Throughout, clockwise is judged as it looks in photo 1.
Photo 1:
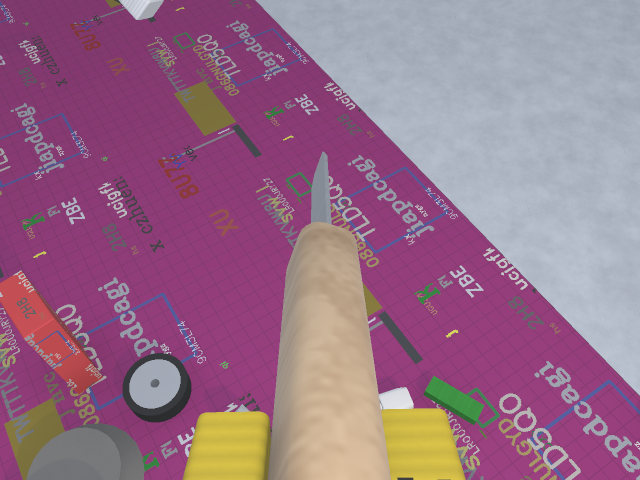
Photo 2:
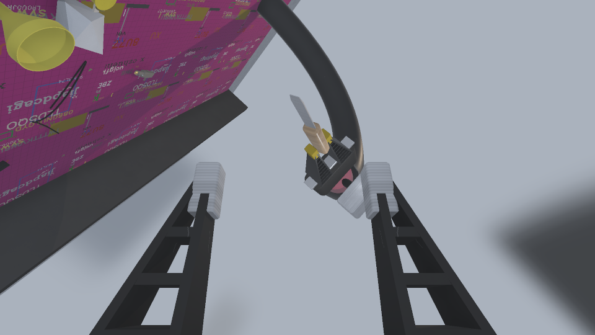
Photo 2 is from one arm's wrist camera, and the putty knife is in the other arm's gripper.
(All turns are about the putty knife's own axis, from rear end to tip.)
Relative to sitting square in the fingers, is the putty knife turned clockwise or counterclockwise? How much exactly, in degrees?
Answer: clockwise, 19.8°
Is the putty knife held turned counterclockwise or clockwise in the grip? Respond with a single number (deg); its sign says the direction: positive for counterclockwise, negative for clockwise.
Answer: -19.8
